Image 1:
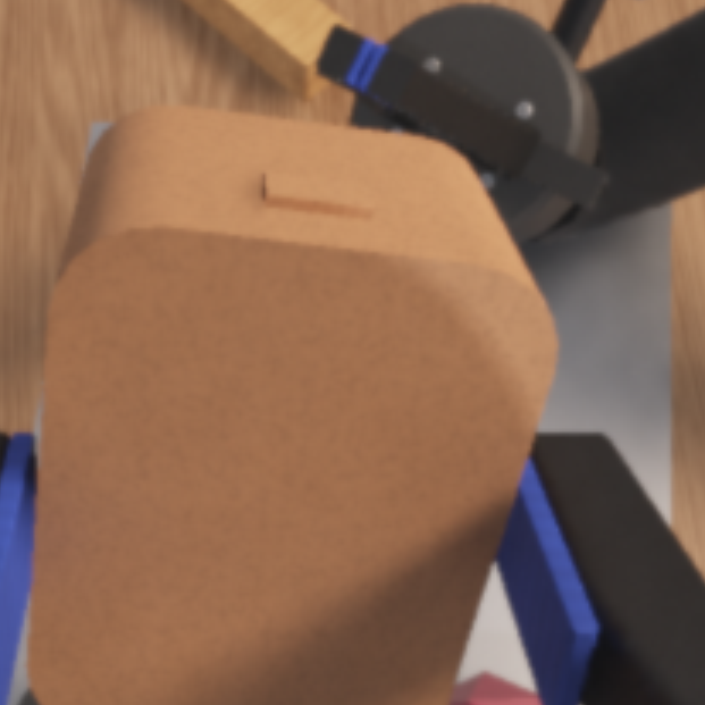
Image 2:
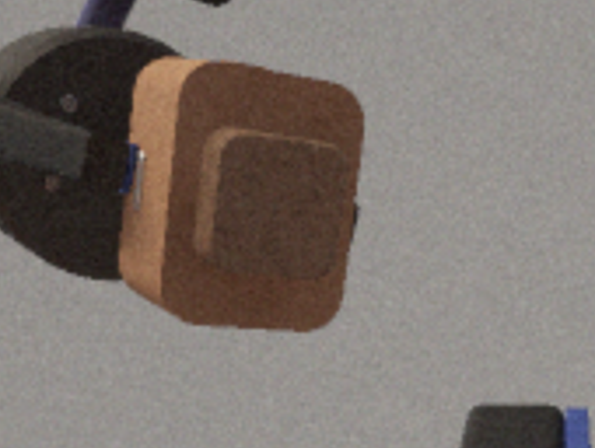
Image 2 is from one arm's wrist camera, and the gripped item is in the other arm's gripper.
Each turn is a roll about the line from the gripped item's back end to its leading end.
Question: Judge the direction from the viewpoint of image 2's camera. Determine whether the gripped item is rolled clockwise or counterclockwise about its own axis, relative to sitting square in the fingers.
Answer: counterclockwise

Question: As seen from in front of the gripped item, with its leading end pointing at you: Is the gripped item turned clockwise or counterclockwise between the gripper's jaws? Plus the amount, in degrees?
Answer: counterclockwise, 7°
